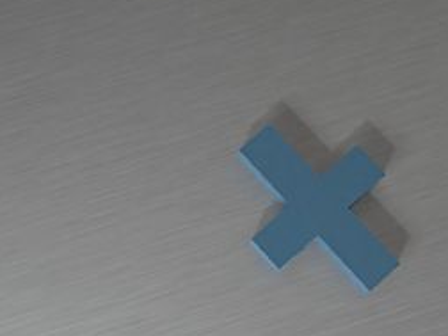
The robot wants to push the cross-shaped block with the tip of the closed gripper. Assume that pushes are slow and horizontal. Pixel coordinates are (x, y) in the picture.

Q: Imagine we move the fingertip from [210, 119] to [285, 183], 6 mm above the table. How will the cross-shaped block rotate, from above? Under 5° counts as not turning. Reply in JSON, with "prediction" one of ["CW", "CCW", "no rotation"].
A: {"prediction": "no rotation"}
